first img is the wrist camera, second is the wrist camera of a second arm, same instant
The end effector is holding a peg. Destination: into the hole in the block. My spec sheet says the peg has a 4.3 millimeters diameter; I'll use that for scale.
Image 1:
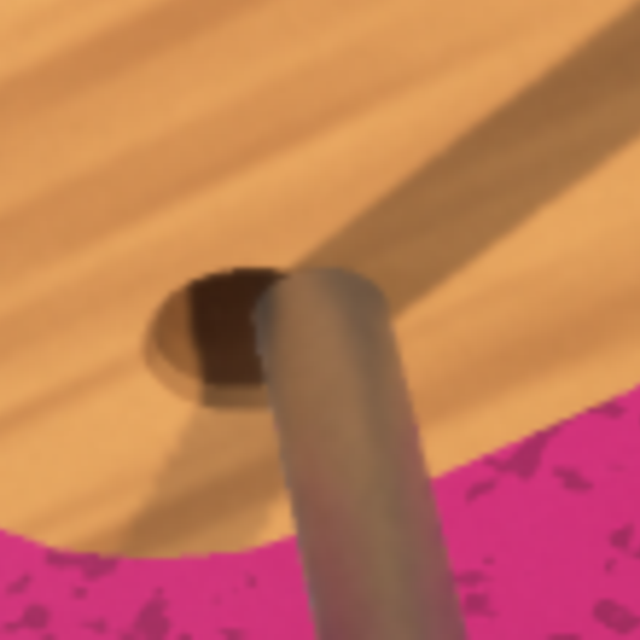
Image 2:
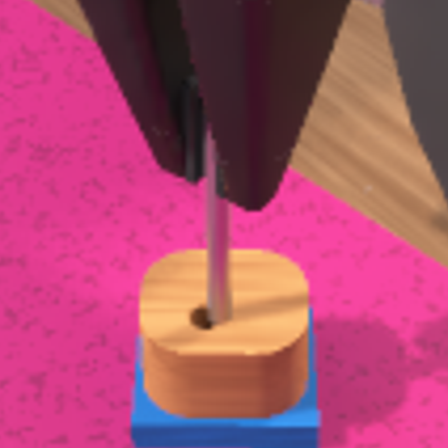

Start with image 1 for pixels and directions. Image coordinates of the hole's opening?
(247, 340)
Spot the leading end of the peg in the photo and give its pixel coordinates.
(321, 314)
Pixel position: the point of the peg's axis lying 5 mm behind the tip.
(354, 467)
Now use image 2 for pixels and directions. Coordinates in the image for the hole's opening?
(205, 315)
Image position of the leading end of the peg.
(220, 315)
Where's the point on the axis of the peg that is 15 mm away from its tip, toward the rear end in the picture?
(218, 254)
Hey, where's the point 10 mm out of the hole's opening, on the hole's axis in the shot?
(204, 275)
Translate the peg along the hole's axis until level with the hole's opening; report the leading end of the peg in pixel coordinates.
(220, 316)
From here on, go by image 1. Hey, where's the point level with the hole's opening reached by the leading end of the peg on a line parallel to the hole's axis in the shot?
(320, 310)
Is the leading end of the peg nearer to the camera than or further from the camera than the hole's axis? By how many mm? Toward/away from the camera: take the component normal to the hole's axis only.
nearer, 1 mm
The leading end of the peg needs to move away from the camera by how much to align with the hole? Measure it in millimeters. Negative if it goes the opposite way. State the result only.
+1
